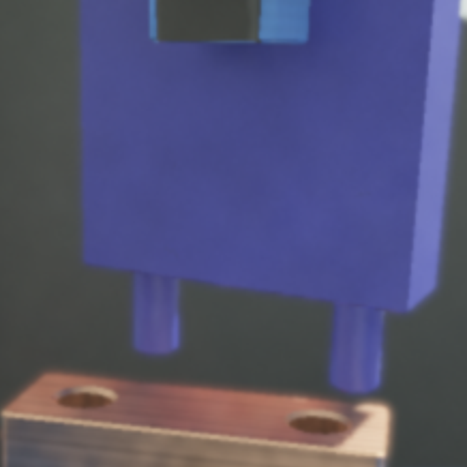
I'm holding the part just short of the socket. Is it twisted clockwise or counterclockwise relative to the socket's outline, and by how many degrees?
Clockwise, 15 degrees.
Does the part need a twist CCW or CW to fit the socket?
It needs a 15° twist CCW.
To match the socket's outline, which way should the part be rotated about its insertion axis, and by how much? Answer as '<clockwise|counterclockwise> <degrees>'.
counterclockwise 15
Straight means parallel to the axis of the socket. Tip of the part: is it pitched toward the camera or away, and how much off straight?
Away, 2°
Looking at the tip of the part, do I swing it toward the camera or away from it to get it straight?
Toward
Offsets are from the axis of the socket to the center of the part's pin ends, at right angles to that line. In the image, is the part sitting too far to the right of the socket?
Yes
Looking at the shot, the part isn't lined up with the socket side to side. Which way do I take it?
Left
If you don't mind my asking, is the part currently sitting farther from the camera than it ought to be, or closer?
farther
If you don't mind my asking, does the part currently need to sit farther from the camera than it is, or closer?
closer
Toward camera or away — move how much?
15.1 mm toward the camera.
